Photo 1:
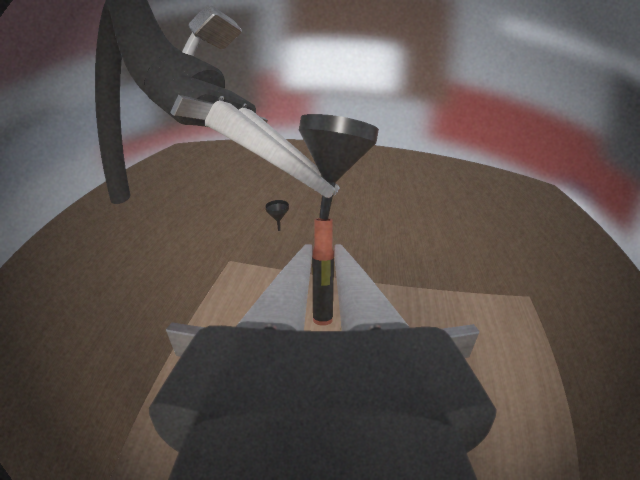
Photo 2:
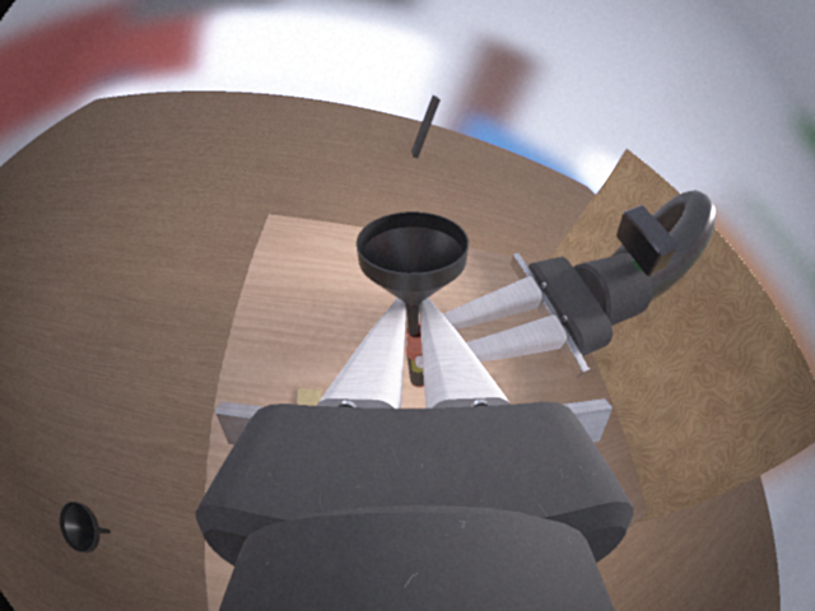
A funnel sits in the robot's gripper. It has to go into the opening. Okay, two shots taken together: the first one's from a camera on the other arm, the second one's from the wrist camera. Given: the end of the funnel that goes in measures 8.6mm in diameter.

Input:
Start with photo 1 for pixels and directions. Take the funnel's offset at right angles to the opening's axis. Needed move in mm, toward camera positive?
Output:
2.3 mm
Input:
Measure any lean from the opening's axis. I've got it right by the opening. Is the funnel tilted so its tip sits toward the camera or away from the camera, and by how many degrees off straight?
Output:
Tip away from the camera, 5°
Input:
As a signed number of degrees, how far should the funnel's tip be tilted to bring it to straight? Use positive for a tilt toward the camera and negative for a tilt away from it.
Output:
+5°
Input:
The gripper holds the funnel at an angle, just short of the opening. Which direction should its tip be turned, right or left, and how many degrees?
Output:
Right, 9 degrees
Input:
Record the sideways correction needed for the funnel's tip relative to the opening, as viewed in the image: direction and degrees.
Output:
Right, 9°
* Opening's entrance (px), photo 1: x=323, y=219
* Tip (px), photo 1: x=323, y=218
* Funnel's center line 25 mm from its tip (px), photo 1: x=329, y=185
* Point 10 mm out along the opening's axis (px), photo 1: x=323, y=206
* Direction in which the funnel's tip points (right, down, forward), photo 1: [-0.16, 0.93, 0.33]
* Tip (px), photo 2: x=412, y=331
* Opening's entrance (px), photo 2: x=416, y=331
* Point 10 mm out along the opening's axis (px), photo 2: x=415, y=323
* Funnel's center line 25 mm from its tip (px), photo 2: x=412, y=304
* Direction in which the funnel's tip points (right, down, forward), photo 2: [-0.01, 0.70, 0.72]
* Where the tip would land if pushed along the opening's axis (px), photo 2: x=412, y=331
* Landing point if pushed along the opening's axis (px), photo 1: x=323, y=219
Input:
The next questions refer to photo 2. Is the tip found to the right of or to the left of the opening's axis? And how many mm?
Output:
2.2 mm left
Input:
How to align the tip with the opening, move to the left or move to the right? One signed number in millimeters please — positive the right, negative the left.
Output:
2.2
